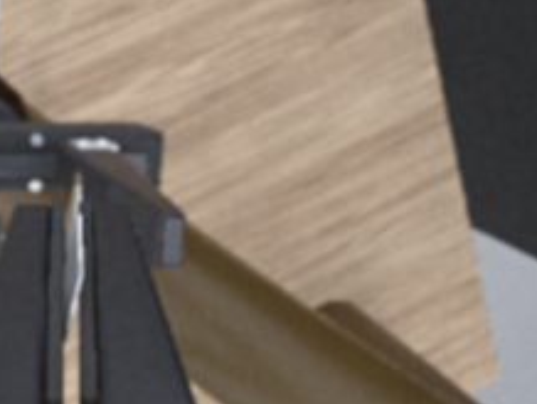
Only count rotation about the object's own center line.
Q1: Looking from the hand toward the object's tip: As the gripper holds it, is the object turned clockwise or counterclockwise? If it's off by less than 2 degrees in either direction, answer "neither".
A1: clockwise

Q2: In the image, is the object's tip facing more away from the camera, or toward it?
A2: away

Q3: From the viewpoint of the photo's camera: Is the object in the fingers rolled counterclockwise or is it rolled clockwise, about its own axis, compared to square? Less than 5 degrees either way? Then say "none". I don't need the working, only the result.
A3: clockwise
